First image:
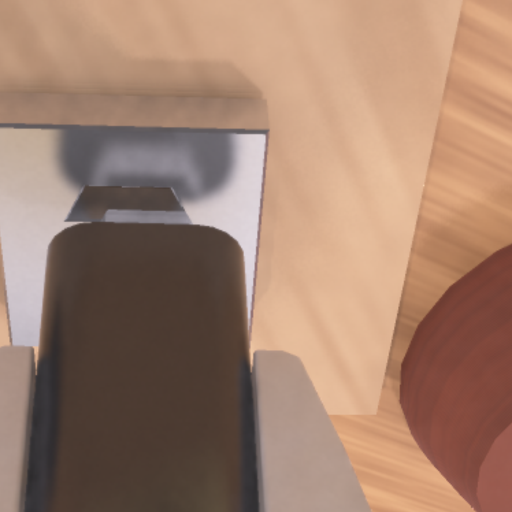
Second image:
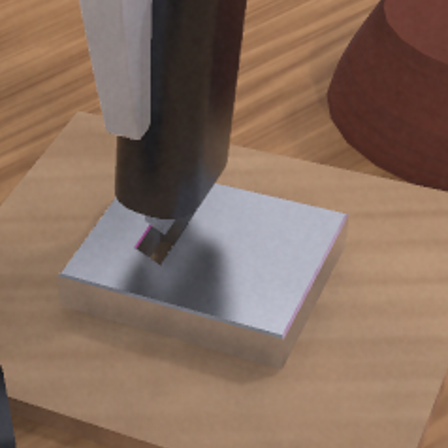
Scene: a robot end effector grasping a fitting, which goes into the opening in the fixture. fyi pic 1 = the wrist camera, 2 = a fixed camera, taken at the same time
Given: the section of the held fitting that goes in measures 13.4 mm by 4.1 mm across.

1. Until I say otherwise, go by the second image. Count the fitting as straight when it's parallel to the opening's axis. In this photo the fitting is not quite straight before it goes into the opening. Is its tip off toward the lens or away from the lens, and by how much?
Away from the lens, 1.7°
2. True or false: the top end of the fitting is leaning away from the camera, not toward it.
False
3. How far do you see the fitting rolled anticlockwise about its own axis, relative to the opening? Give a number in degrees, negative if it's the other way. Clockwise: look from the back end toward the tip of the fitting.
-0.5
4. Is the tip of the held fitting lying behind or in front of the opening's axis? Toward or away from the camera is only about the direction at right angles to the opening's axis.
behind
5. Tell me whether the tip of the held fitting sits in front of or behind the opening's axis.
behind
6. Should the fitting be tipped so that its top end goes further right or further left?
left
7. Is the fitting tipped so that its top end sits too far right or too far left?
right
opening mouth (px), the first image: (128,204)
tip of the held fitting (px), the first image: (146,222)
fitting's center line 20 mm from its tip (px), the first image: (145,352)
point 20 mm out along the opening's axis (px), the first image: (125,321)
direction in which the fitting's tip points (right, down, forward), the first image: [-0.04, -0.81, 0.59]
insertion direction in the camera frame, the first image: [-0.05, -0.76, 0.64]
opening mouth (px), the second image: (163,233)
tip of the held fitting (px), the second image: (168,209)
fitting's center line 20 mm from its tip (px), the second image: (177,106)
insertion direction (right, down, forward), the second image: [0.11, 0.83, 0.54]
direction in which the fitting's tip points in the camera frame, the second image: [0.05, 0.81, 0.58]
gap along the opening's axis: 3 mm
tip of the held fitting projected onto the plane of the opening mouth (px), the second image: (168,225)
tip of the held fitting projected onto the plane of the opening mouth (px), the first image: (146,205)
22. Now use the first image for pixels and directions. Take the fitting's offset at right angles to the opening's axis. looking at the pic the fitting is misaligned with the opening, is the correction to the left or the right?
to the left
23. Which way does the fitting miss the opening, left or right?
right
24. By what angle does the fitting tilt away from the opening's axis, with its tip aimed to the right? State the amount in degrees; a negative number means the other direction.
0.1
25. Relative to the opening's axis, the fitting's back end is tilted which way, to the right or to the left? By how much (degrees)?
0.1° left
